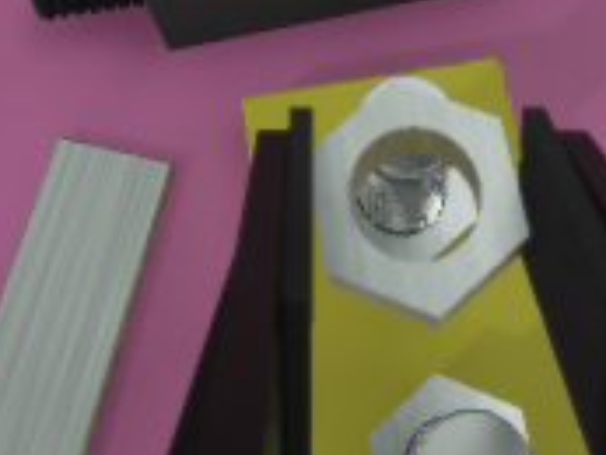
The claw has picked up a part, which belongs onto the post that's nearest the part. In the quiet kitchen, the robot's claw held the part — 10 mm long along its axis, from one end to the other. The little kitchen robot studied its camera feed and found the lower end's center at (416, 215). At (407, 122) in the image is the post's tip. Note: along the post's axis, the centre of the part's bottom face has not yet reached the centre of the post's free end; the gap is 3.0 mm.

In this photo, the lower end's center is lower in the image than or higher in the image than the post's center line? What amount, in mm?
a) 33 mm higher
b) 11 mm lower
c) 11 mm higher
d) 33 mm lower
b
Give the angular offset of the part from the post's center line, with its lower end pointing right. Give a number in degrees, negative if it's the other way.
3
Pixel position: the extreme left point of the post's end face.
(356, 123)
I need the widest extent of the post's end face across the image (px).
104 px
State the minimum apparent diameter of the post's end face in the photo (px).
99 px
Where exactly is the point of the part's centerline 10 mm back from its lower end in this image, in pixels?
(414, 193)
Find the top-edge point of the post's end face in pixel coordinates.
(404, 73)
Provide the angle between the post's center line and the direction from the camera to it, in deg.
17 degrees
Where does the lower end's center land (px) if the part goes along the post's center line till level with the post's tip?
(415, 221)
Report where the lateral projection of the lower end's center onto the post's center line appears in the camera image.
(408, 114)
